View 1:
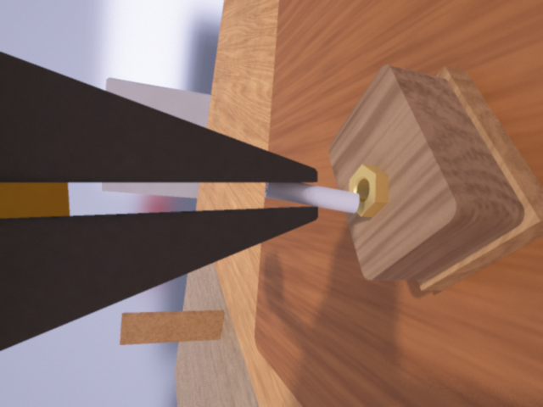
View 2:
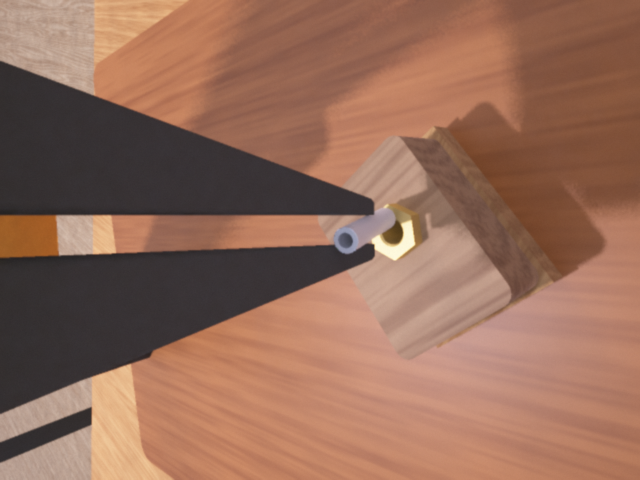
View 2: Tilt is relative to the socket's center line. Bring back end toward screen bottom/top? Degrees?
Toward screen top, 8°
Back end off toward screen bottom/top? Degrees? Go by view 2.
Toward screen bottom, 8°
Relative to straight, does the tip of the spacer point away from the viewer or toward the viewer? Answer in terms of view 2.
away
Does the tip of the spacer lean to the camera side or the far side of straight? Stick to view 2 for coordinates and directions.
It leans to the far side, by 14°.
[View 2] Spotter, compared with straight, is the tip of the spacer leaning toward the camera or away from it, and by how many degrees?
Away from the camera, 14°
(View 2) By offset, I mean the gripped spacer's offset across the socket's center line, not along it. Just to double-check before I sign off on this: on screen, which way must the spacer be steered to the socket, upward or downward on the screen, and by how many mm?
Downward, 4.8 mm
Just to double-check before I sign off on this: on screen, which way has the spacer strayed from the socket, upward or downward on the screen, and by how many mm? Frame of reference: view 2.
Upward, 4.8 mm
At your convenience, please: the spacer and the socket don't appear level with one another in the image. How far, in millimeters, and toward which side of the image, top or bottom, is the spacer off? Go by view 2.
Toward the top, 4.8 mm
